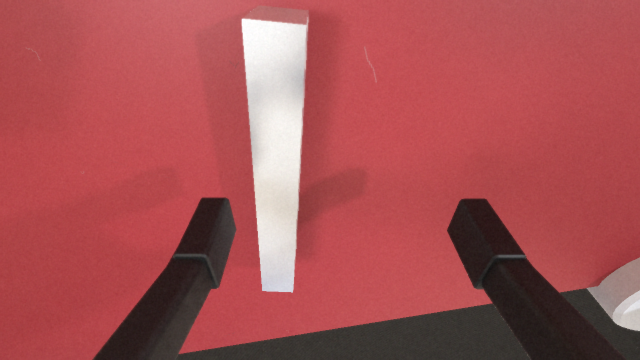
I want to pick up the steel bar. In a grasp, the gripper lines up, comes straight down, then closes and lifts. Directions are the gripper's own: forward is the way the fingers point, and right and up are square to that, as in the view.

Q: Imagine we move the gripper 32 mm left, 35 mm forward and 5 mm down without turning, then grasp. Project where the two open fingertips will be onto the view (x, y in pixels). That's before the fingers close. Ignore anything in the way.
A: (184, 169) and (354, 170)

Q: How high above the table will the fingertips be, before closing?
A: 10 mm

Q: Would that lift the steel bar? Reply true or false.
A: true
